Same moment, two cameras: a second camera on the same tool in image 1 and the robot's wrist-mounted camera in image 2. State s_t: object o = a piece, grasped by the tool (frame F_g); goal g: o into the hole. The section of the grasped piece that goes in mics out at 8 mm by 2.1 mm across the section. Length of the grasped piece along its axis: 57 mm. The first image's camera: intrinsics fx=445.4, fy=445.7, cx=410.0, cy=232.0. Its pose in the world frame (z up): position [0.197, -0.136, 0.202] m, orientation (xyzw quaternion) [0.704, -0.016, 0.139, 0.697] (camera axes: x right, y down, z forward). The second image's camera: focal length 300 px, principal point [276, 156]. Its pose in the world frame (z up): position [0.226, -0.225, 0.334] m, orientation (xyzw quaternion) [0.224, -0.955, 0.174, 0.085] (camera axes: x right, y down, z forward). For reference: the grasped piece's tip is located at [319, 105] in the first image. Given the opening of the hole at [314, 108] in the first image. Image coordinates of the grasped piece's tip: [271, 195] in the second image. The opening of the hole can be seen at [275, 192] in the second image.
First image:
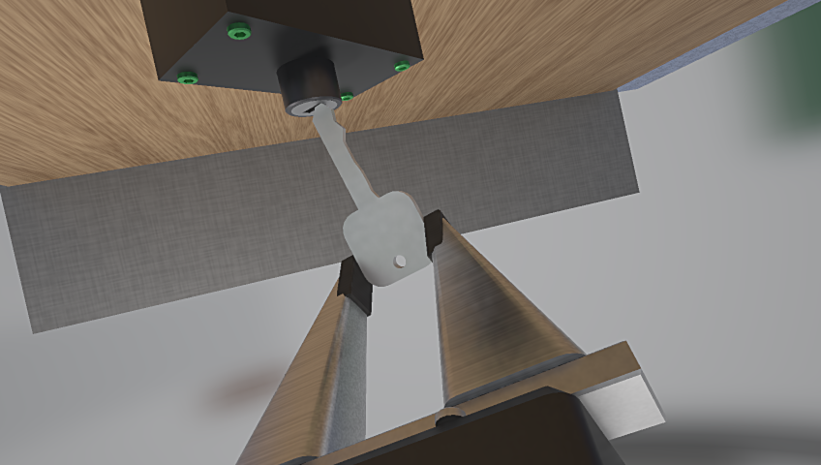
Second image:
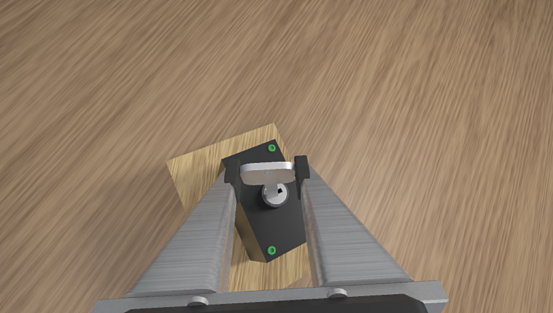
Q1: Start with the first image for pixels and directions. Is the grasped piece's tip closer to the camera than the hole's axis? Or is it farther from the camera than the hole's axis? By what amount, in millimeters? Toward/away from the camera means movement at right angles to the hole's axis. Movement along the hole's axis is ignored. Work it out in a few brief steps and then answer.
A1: The first image: tip at [319, 105], hole at [314, 108]
The second image: tip at [271, 195], hole at [275, 192]
Let g be the gap along the axis, d the offset away from the first image's camera, and s the offset to the right in the first image
s ≈ 1.7 mm
In the first image it looks -0.4 mm out along the axis: 0.96 g + 0.29 d = -0.4
In the second image it looks -3.2 mm out along the axis: 0.3 g + 0.84 d - 0.46 s = -3.2
Solving: g = 0.5 mm, d = -3.1 mm
Answer: closer, 3.1 mm
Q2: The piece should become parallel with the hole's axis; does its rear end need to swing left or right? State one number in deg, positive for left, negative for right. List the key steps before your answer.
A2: Tip at [319, 105]
50 mm back along its center line: [397, 253]
If it were straight, that would be at [356, 268]
The difference has a component of 42.6 px right
At about 3.35 px/mm, that's 42.6 / 3.35 = 12.7 mm
Its rear end leans asin(12.7 / 50) = 15° that way, so its tip points left
Answer: 15
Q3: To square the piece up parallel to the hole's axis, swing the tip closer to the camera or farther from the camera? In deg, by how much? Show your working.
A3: If it were straight, the piece would be seen about 73° from end-on
It's seen about 70° from end-on
Its rear end leans 73 - 70 = 3° closer to the camera, so its tip points farther from the camera
Answer: closer, 3°
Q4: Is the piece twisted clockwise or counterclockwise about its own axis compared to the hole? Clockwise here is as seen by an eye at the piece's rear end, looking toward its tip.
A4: clockwise
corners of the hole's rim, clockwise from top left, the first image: [302, 112], [319, 102], [326, 103], [309, 113]
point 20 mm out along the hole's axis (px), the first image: [328, 172]
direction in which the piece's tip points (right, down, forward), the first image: [-0.46, -0.89, 0.02]
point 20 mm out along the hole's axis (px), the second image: [284, 185]
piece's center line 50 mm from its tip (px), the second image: [267, 171]
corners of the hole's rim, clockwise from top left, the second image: [268, 193], [280, 187], [282, 191], [270, 197]
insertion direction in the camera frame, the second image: [-0.24, 0.30, 0.92]
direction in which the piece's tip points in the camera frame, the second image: [0.02, 0.34, 0.94]
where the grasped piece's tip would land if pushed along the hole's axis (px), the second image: [271, 196]
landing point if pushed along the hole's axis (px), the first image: [319, 103]
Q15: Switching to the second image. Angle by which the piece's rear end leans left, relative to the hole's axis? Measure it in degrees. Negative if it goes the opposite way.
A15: 15
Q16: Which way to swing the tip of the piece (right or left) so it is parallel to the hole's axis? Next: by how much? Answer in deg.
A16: left, 15°
